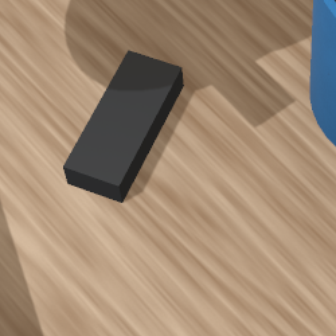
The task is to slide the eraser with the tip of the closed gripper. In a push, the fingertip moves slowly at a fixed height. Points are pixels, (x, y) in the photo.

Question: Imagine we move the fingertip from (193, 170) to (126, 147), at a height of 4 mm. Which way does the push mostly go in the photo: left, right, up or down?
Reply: left

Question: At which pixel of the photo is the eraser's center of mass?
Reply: (125, 124)

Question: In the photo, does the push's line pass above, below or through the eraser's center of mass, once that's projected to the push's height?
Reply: Below it

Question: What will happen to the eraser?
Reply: It slides, and turns clockwise by about 30° (seen from above).
